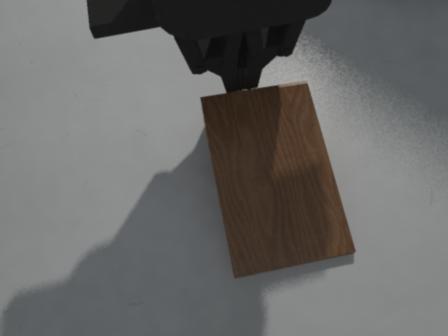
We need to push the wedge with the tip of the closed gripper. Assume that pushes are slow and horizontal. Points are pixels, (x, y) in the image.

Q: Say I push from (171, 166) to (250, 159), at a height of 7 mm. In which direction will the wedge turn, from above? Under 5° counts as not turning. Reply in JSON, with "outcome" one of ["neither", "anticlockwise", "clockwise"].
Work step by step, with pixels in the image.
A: In the image, it goes mostly right.
The center of mass is at (267, 156).
The push's line passes through the center of mass.
Pushing right, through the center of mass, slides it with almost no turn.
Answer: {"outcome": "neither"}
